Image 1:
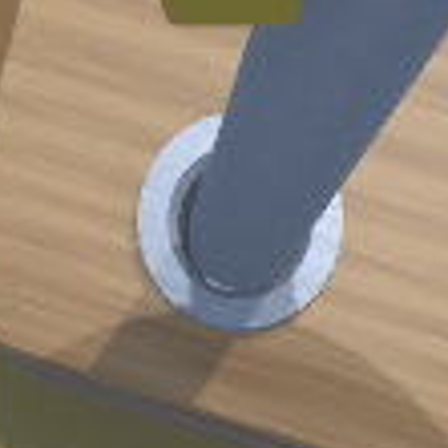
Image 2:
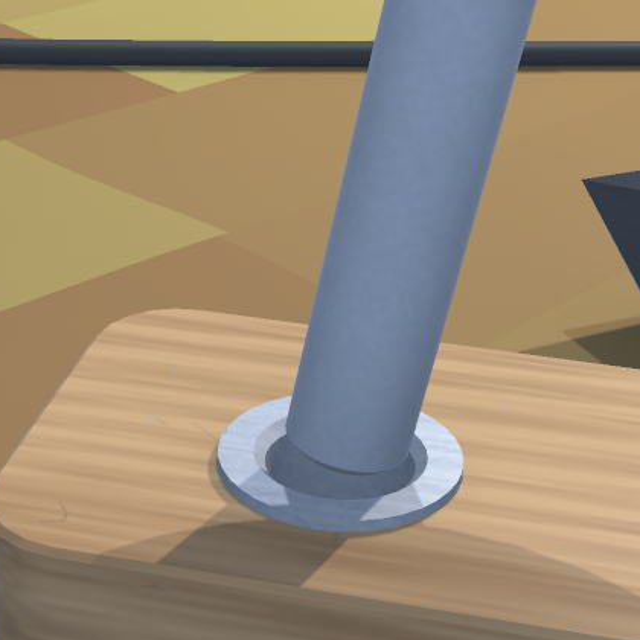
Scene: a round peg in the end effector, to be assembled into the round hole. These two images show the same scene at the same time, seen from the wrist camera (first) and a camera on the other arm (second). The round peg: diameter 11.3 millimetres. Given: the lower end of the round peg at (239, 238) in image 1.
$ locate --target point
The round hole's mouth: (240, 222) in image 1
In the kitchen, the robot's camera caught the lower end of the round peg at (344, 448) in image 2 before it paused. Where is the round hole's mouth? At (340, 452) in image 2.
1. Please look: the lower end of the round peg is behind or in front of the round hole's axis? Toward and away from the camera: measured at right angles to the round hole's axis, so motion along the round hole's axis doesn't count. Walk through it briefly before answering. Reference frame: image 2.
Image 2: tip at (344, 448), round hole at (340, 452)
Image 1: tip at (239, 238), round hole at (240, 222)
Let g be the gap along the axis, d the offset away from image 2's camera, and s the offset to the right in image 2
s ≈ 0.3 mm
In image 2 it looks 0.4 mm out along the axis: 0.86 g + 0.52 d = 0.4
In image 1 it looks -1.6 mm out along the axis: 0.29 g + 0.94 d - 0.18 s = -1.6
Solving: g = 1.8 mm, d = -2.2 mm
Answer: In front

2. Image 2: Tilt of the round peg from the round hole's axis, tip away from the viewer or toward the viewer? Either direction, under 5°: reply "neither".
neither

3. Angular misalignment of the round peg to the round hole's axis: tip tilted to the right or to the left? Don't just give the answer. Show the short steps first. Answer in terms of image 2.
Tip at (344, 448)
30 mm back along its center line: (426, 130)
If it were straight, that would be at (365, 125)
The difference has a component of 61.3 px to the right
At about 12.55 px/mm, that's 61.3 / 12.55 = 4.9 mm
Its rear end leans asin(4.9 / 30) = 9° that way, so its tip points to the left
Answer: Left
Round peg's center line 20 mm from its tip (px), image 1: (273, 170)
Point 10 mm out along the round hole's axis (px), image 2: (346, 355)
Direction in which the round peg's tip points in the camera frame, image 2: [-0.19, 0.81, 0.55]
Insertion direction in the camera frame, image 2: [-0.03, 0.82, 0.57]
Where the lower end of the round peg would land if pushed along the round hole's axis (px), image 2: (343, 465)
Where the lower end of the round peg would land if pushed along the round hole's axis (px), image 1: (240, 244)

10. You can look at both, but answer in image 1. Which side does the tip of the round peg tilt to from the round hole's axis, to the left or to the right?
Left

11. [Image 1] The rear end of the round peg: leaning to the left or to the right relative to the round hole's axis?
Right
